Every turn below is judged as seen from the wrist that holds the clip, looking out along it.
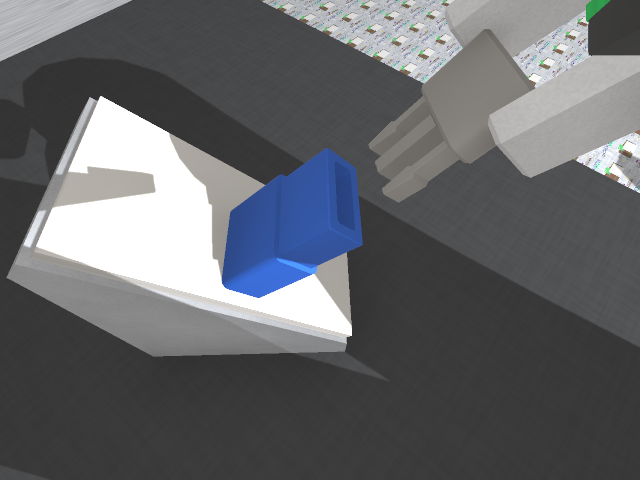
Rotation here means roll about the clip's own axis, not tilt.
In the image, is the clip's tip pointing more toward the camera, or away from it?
Away

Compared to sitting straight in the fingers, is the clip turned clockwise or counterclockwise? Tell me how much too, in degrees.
Clockwise, 6°
